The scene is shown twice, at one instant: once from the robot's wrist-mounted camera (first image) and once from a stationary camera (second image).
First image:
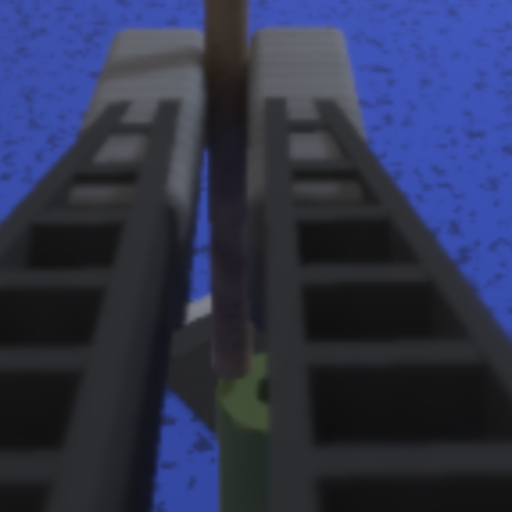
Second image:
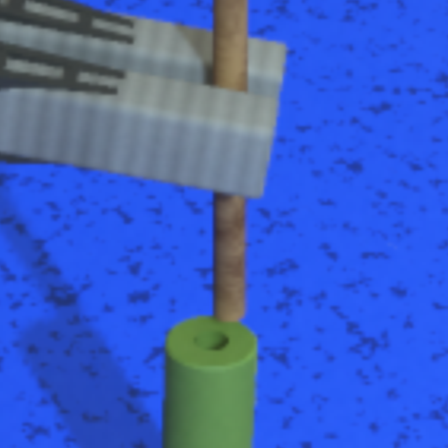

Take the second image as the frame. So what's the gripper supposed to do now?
Move the grasped rod 2.3 mm left and 4.5 mm to the near side. Then push it straight in.
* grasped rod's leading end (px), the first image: (232, 365)
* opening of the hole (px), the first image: (275, 390)
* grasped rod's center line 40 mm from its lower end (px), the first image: (226, 30)
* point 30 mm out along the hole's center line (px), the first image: (273, 140)
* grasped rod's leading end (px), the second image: (229, 312)
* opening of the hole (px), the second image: (211, 340)
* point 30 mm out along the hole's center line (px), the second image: (218, 156)
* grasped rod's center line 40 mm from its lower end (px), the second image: (230, 64)
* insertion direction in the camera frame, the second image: [-0.04, 0.84, 0.54]
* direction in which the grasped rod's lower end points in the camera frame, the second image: [-0.01, 0.84, 0.54]
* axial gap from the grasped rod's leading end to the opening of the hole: 1.6 mm
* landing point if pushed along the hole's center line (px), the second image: (229, 322)
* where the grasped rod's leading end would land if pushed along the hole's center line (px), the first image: (232, 377)

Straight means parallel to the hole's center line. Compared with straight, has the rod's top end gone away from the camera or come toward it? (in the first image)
Toward

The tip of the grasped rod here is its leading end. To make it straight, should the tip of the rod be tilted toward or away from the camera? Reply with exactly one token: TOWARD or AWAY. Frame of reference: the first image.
TOWARD
